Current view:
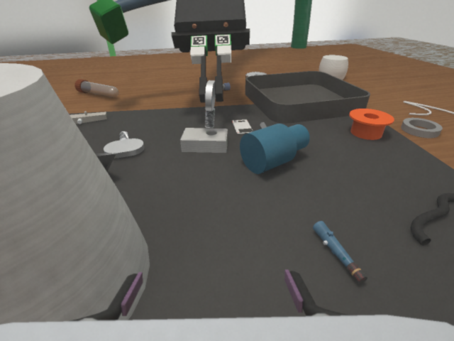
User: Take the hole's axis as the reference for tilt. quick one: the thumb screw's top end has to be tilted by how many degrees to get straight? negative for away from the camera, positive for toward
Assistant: +8°
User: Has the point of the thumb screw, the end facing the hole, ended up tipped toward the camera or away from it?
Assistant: Toward the camera
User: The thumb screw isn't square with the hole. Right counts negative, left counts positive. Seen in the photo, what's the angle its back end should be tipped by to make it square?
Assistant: 5°
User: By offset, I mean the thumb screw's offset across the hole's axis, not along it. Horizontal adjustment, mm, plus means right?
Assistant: 1.9 mm
